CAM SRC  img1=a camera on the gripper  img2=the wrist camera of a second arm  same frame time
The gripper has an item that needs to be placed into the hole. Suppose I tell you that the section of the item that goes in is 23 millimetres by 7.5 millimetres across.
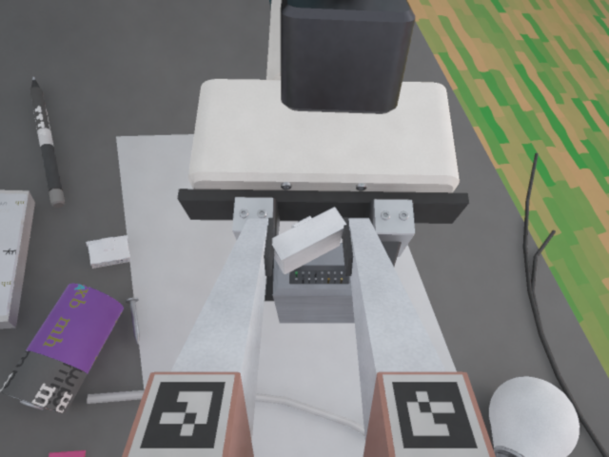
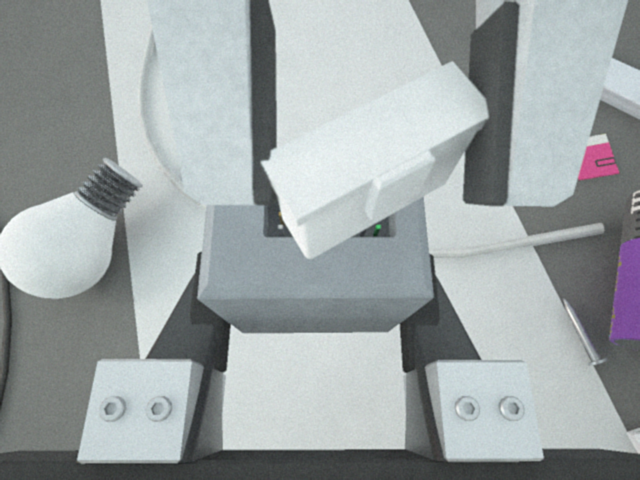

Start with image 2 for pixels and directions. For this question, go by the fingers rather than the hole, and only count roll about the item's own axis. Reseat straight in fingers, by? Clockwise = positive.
+30°
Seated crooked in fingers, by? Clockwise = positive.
-30°
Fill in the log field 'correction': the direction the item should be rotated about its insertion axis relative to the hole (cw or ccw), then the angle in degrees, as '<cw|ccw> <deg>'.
cw 30
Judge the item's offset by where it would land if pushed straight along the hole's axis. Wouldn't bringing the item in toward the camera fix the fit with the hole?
No
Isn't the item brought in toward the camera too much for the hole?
Yes
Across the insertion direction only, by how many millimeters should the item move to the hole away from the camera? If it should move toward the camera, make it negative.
+2.7 mm
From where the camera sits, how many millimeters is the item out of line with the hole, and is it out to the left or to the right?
5.1 mm, to the right
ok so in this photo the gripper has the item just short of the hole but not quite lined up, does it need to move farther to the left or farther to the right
farther to the left
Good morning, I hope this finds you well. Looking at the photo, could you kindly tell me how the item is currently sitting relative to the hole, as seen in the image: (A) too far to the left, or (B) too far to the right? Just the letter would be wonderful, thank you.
B
